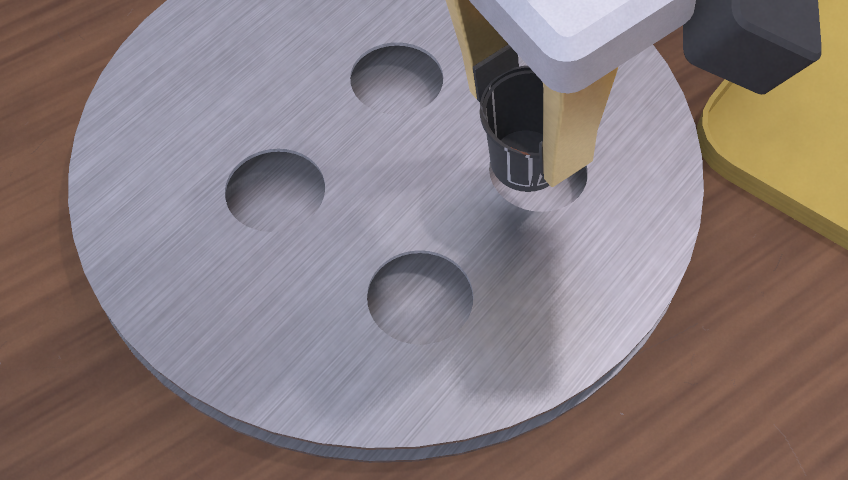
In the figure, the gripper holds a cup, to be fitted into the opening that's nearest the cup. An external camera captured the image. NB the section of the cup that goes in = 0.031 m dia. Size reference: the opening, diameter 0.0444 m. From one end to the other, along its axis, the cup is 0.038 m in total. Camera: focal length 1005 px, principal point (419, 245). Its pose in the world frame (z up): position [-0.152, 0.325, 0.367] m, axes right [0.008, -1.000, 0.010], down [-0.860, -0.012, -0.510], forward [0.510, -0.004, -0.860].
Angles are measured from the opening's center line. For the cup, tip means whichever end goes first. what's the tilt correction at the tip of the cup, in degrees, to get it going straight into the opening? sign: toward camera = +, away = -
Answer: +4.2°

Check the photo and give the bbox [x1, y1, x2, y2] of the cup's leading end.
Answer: [490, 129, 563, 191]

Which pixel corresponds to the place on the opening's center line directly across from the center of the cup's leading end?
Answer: (543, 142)

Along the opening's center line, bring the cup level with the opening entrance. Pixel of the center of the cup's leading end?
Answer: (521, 187)

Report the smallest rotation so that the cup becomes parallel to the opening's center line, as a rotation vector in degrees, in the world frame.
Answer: [2, 4, 0]

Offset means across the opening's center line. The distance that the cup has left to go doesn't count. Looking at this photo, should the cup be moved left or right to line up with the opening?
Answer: It should be moved right.

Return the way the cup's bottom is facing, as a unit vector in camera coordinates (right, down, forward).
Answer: [0.02, 0.45, 0.89]

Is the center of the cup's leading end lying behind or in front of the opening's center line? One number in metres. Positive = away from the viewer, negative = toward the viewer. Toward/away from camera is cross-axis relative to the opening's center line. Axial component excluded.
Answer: -0.0110

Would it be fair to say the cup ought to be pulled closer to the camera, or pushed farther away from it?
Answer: pushed

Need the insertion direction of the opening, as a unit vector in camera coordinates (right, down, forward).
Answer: [-0.01, 0.51, 0.86]

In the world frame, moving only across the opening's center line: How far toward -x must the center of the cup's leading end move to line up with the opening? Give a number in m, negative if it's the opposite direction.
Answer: -0.0097

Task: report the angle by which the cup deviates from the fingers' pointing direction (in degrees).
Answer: 6.7°

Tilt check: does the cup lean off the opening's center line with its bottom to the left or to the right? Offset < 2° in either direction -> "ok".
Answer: ok

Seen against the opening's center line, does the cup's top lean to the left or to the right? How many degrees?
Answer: left, 0.8°

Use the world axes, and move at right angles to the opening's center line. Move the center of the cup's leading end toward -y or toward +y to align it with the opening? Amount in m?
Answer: -y, 0.0078 m

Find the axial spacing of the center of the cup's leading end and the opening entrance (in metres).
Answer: 0.0210 m

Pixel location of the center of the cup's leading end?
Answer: (526, 160)

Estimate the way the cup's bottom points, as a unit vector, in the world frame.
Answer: [0.07, -0.03, -1.00]

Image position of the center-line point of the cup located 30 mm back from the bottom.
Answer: (532, 120)

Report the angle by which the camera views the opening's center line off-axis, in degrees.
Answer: 35.6°
